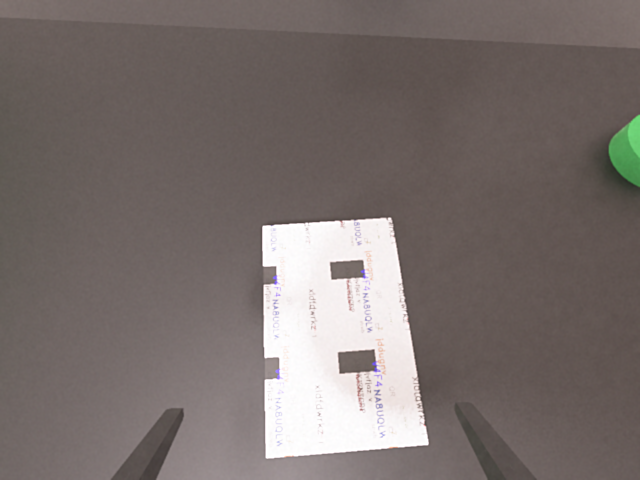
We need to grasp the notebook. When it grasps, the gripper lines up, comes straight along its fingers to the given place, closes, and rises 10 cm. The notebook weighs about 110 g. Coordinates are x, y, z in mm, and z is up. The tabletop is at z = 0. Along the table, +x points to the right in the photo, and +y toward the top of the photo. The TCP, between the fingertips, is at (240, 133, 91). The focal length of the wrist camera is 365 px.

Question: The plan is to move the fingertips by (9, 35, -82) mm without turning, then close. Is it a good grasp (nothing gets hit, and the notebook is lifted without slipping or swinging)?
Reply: Yes.

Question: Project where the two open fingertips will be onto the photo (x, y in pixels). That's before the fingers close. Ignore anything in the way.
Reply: (253, 339) and (414, 336)

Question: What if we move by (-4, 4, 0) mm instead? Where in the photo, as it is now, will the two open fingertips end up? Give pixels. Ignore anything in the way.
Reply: (174, 400) and (442, 395)

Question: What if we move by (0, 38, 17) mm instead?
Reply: (181, 297) and (456, 292)

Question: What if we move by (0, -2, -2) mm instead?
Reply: (184, 417) and (453, 411)

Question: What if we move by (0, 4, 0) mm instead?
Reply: (185, 398) and (452, 392)

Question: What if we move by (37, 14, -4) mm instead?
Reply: (287, 370) and (540, 365)
